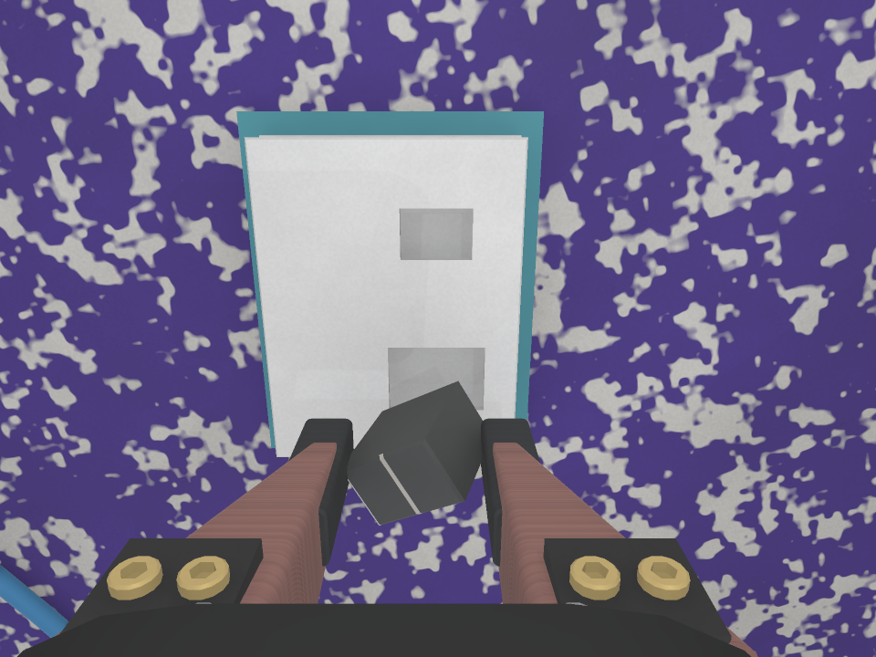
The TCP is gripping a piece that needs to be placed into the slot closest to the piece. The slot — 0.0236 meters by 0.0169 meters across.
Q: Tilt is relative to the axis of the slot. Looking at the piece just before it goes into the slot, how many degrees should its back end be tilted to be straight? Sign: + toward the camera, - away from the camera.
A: +6°

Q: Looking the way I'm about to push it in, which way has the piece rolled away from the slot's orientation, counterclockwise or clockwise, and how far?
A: Counterclockwise, 31°.

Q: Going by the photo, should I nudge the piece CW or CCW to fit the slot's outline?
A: Nudge it 31° CW.

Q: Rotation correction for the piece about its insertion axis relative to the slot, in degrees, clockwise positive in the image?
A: +31

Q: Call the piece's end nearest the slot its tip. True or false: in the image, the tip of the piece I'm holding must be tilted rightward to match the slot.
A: False

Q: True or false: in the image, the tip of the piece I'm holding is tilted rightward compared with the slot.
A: True

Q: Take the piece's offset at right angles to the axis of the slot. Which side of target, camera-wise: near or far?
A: Far.

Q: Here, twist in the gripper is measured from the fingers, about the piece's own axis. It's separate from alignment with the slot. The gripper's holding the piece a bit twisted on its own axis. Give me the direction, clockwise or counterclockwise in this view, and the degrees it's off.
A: Counterclockwise, 32°

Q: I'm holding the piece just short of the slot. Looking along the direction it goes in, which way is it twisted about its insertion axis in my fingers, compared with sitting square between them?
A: Counterclockwise

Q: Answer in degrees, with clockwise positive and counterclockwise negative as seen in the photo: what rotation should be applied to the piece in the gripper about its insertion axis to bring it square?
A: +32°
